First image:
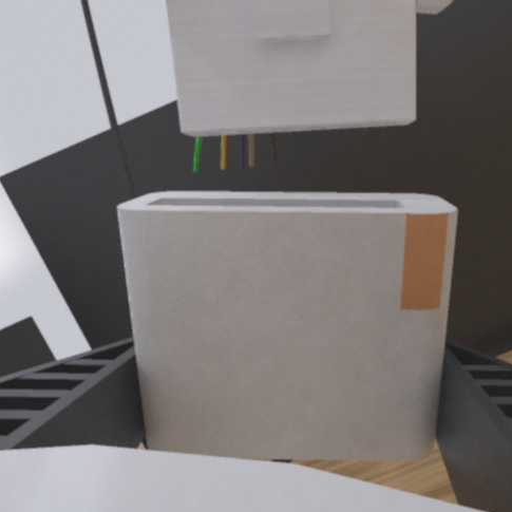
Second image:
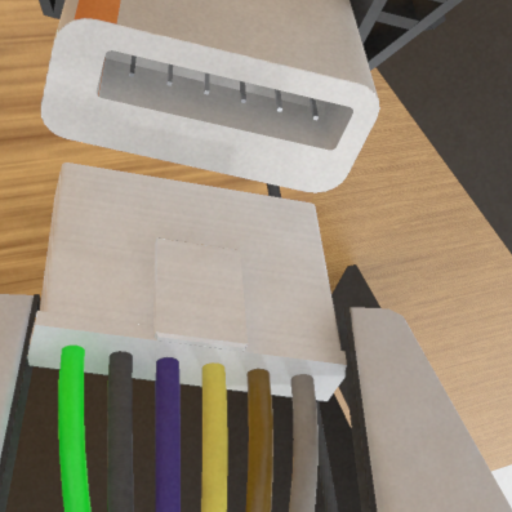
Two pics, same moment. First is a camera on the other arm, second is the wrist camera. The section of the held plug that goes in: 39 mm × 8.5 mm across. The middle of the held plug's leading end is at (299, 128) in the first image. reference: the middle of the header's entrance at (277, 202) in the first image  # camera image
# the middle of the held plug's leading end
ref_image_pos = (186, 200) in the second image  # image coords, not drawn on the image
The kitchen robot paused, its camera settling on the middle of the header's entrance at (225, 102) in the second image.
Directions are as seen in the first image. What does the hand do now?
Swing the held plug's tail end 3° right and 5° toward the camera, pivoting on its leading end. Shift the held plug 3.8 mm left and 11.5 mm toward the camera. Then push it straight in.
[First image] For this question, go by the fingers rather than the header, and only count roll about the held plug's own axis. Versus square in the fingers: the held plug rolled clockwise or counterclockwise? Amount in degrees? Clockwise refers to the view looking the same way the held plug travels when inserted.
Clockwise, 14°
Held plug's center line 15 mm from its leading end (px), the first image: (293, 32)
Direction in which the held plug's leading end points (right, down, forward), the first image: [0.05, 0.96, 0.27]
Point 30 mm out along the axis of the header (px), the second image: (230, 240)
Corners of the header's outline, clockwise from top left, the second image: (106, 49), (355, 108), (334, 151), (94, 96)
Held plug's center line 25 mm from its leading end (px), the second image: (190, 344)
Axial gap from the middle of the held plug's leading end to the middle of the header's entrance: 11.0 mm
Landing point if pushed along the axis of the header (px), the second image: (187, 155)
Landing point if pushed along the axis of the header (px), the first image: (299, 193)
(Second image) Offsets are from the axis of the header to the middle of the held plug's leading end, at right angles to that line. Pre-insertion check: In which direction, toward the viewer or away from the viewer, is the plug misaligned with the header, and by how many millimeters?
Away from the viewer, 10.5 mm
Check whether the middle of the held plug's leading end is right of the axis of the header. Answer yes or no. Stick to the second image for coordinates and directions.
No
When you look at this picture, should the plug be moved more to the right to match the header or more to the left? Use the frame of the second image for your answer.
right
